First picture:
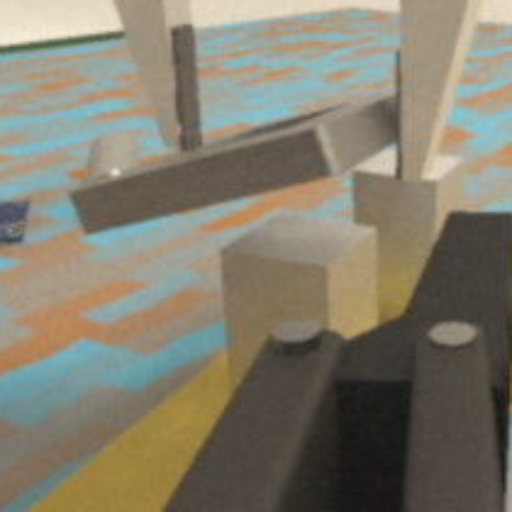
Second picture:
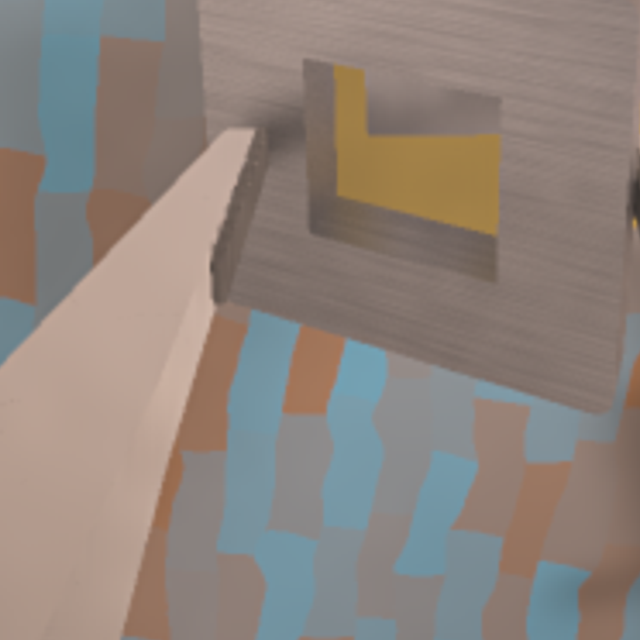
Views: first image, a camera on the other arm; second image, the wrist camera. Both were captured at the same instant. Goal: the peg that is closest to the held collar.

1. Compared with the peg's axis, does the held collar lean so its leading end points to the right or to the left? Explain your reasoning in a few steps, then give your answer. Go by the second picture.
Leading end at (423, 133)
10 mm back along its center line: (396, 173)
If it were straight, that would be at (421, 176)
The difference has a component of 25.0 px to the left
At about 7.45 px/mm, that's 25.0 / 7.45 = 3.4 mm
Its back end leans asin(3.4 / 10) = 20° that way, so its leading end points to the right
Final answer: Right

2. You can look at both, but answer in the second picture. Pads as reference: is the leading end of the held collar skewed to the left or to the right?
Right

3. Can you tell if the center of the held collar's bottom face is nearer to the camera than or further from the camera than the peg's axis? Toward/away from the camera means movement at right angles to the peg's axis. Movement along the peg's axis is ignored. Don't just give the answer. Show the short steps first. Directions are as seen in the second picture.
The second picture: leading end at (423, 133), peg at (444, 65)
The first picture: leading end at (284, 167), peg at (301, 238)
Let g be the gap along the axis, d the offset away from the second picture's camera, and s the offset to the right in the second picture
s ≈ -2.8 mm
In the second picture it looks 9.6 mm out along the axis: 0.49 g + 0.87 d + 0.02 s = 9.6
In the first picture it looks 15.8 mm out along the axis: 0.93 g - 0.3 d - 0.18 s = 15.8
Solving: g = 16.9 mm, d = 1.6 mm
Final answer: Further

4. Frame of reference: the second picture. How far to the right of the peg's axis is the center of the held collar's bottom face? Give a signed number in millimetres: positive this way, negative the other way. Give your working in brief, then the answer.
Leading end at (423, 133), peg at (444, 65)
Gap along the axis ≈ 16.8 mm
Pushed straight on, it lands at (426, 73)
Its miss has a component of 17.4 px to the left
Scale that way ≈ 6.18 px/mm
Offset = 17.4 / 6.18 = 2.8 mm
Final answer: -2.8
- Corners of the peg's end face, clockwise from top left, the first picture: (219, 249), (279, 213), (376, 227), (327, 266)
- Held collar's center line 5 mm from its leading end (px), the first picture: (276, 146)
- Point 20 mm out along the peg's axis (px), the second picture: (443, 137)
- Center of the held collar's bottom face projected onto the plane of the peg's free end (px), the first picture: (287, 238)
